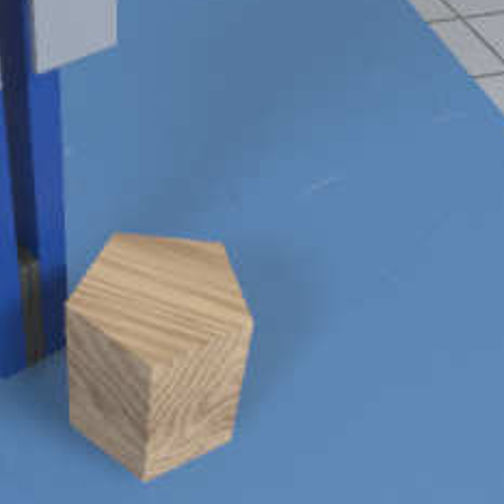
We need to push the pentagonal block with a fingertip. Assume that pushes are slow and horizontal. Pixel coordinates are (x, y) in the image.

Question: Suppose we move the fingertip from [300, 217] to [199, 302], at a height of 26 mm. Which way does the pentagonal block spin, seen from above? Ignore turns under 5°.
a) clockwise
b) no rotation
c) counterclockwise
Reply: b
